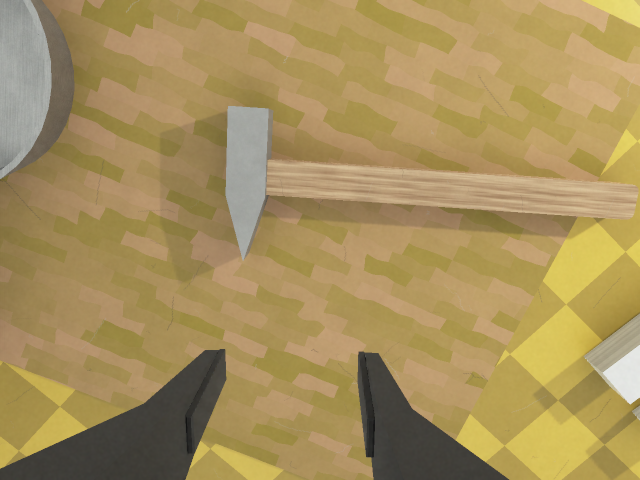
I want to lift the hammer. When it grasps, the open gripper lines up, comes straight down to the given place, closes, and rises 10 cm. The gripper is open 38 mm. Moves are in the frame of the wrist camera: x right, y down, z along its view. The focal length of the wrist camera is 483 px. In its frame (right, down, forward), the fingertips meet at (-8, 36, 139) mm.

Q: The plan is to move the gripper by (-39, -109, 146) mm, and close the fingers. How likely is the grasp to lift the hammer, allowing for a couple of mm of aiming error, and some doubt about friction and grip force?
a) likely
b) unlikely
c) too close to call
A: c

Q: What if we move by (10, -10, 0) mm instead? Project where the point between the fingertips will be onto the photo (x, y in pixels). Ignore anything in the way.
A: (327, 330)

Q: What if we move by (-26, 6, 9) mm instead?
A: (208, 377)

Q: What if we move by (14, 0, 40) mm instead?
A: (336, 337)

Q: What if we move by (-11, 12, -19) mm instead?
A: (244, 432)

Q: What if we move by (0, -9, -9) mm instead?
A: (289, 340)

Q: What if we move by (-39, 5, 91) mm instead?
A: (220, 325)

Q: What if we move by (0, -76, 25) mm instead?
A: (296, 122)
